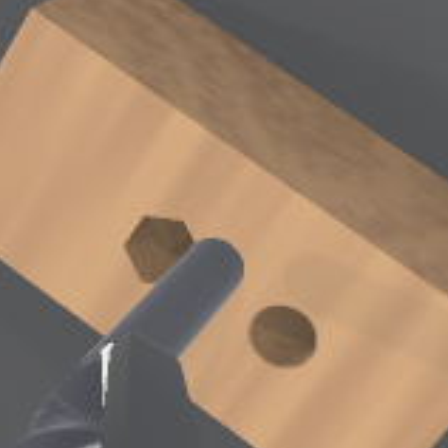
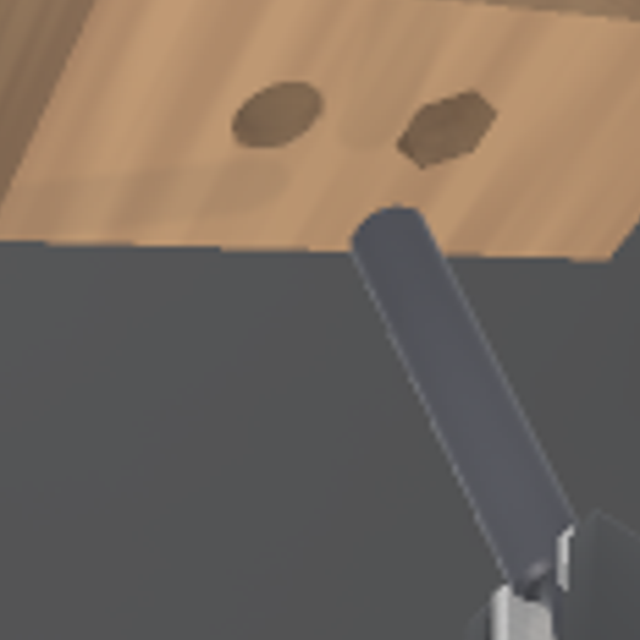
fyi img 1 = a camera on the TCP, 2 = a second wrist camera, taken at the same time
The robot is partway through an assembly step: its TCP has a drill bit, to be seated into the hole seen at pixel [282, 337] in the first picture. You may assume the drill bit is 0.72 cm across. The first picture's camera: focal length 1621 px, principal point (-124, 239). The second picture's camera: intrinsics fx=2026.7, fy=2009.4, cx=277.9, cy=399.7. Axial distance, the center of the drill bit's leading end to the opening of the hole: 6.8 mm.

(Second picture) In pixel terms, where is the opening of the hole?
(278, 118)

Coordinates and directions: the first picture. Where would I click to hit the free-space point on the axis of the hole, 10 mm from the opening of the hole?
(260, 368)

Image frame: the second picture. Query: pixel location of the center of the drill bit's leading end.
(384, 228)

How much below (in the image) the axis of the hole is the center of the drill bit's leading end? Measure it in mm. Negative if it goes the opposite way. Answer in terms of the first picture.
-10.7

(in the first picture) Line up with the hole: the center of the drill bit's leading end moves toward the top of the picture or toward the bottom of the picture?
Down

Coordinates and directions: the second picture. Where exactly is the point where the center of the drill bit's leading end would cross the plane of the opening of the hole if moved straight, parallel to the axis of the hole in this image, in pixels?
(357, 172)

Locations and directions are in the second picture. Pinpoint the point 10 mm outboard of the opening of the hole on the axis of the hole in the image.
(318, 202)

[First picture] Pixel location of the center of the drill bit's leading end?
(216, 264)

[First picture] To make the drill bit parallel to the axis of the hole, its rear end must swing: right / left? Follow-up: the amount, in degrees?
0.0 degrees

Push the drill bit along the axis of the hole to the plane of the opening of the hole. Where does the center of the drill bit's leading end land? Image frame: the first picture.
(232, 246)

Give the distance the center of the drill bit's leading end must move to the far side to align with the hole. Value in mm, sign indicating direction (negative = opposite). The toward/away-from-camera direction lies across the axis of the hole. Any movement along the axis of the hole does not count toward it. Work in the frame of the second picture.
-12.1

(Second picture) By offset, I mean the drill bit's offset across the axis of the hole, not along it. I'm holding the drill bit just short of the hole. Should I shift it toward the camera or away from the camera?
I should shift it toward the camera.
